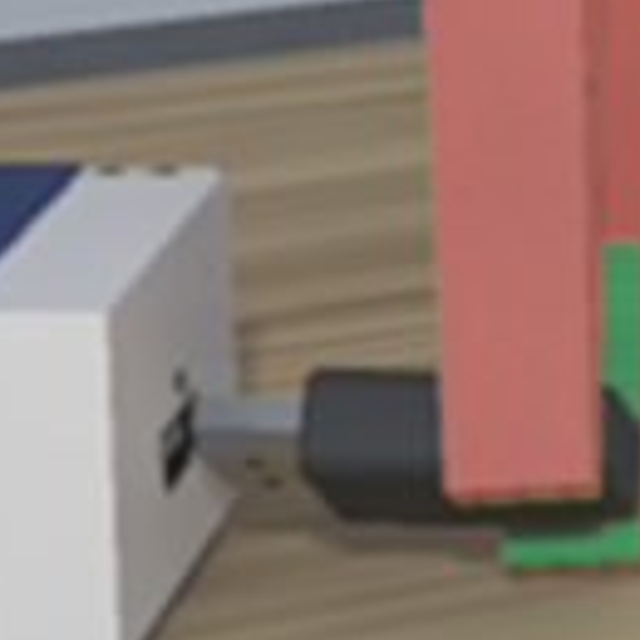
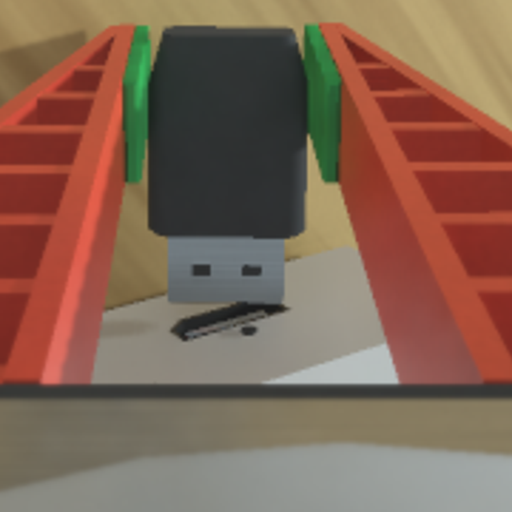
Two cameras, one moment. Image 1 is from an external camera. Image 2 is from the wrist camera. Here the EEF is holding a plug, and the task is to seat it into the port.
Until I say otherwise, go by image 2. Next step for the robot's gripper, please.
Swing the plug's back end 4 degrees left and 2 degrees toward the camera, pivoting on its tip. Roll it 30 degrees counterclockwise, as seen from its back end. Then slide it straight in.
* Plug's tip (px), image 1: [213, 444]
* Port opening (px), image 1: [179, 443]
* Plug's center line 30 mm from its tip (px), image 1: [587, 451]
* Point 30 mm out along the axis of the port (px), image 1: [558, 443]
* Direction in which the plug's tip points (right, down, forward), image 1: [-1.00, -0.01, 0.09]
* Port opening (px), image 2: [226, 317]
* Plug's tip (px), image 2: [225, 297]
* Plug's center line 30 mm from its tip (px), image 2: [228, 56]
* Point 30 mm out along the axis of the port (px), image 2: [213, 81]
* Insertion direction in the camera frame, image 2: [0.06, 0.97, 0.22]
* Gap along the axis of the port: 3 mm
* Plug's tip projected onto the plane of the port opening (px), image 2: [226, 317]
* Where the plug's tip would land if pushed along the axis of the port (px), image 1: [179, 444]
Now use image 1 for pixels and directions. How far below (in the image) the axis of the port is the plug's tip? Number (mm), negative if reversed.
0
